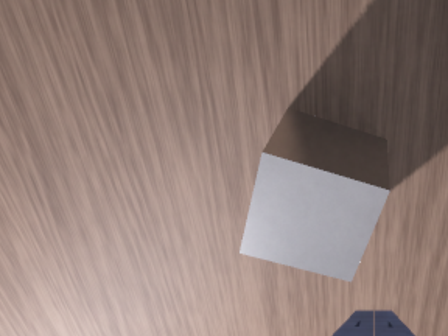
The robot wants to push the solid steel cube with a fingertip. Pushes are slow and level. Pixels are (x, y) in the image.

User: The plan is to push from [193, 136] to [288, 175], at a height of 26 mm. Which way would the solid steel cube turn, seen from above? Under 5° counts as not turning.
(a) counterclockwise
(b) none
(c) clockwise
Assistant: b
